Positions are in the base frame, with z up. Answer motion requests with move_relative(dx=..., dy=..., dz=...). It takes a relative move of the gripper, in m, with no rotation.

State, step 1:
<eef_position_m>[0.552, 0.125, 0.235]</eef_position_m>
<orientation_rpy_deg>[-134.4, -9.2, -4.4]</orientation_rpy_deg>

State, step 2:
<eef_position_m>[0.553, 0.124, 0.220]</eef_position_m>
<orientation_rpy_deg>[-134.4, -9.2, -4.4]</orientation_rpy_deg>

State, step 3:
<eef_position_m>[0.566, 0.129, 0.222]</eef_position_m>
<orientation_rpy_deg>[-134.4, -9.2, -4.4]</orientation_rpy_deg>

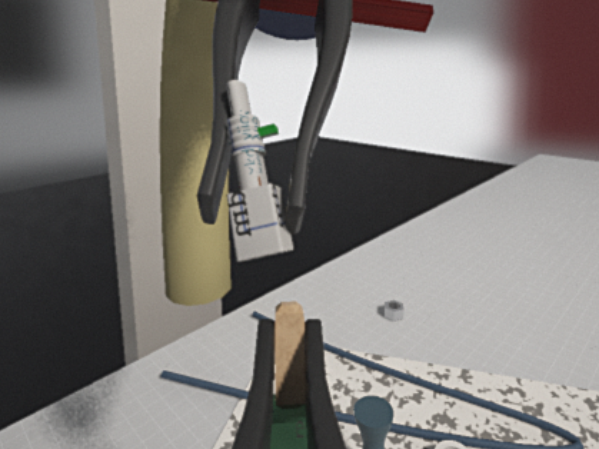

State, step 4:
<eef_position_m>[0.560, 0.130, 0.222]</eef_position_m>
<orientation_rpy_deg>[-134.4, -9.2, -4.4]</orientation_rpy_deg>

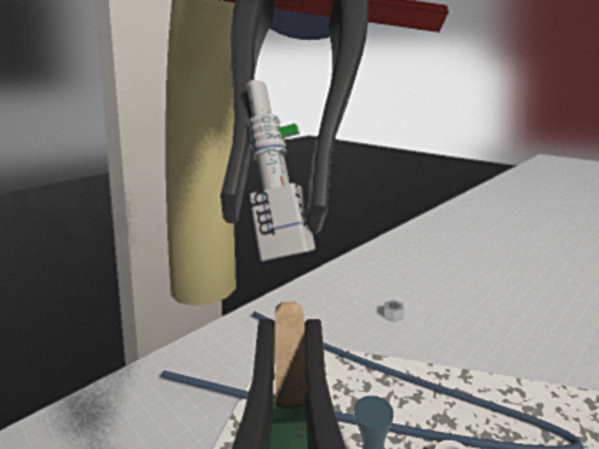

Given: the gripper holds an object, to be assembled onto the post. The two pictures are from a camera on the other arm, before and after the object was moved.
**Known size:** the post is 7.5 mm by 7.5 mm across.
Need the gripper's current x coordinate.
0.560 m

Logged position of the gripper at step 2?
[0.553, 0.124, 0.220]

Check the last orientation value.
[-134.4, -9.2, -4.4]
